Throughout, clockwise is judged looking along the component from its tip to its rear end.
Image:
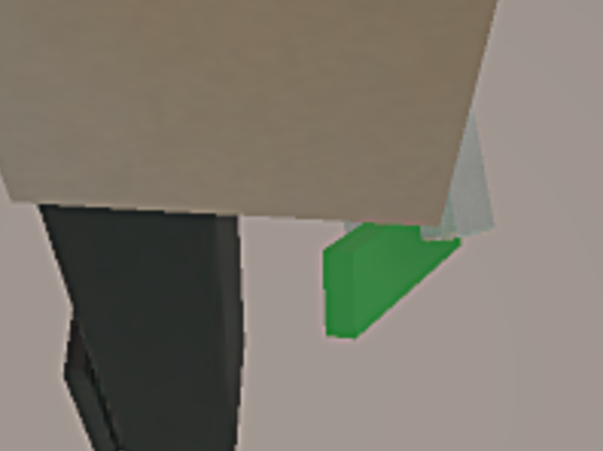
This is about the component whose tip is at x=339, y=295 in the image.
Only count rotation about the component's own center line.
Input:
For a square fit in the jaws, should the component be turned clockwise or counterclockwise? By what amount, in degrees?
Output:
counterclockwise, 17°

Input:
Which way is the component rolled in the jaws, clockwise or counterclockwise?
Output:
clockwise
